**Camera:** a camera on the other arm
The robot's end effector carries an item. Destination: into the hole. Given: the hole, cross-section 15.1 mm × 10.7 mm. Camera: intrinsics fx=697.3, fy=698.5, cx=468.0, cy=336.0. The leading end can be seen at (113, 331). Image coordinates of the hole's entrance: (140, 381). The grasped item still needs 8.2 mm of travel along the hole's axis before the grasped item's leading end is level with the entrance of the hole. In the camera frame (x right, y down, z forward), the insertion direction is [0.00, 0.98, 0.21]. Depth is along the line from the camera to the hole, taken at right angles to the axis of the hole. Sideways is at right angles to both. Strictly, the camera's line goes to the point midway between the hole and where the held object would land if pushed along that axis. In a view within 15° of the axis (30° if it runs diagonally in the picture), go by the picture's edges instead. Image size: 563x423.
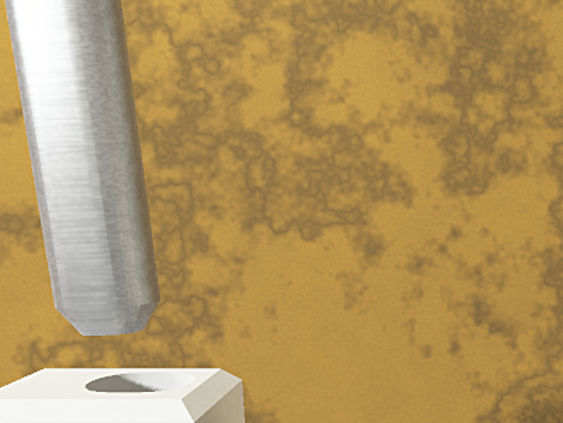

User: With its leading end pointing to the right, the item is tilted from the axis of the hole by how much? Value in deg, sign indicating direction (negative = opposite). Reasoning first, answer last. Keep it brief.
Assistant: Leading end at (113, 331)
30 mm back along its center line: (80, 108)
If it were straight, that would be at (90, 108)
The difference has a component of 10.0 px to the left
At about 8.6 px/mm, that's 10.0 / 8.6 = 1.2 mm
Its back end leans asin(1.2 / 30) = 2° that way, so its leading end points to the right
=> +2

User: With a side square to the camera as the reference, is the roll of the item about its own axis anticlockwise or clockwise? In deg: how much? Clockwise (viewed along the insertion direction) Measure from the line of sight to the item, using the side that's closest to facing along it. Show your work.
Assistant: Across its leading end, its midline runs from (84, 332) to (141, 330)
Square to the camera, that would run from (80, 335) to (145, 327)
So it's rolled about 30° clockwise
=> Clockwise, 30 degrees

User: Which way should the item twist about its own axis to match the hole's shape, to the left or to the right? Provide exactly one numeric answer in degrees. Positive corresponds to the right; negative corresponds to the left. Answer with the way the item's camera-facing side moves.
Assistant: +3
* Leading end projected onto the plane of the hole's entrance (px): (119, 387)
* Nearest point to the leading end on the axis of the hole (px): (135, 327)
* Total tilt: 3 degrees
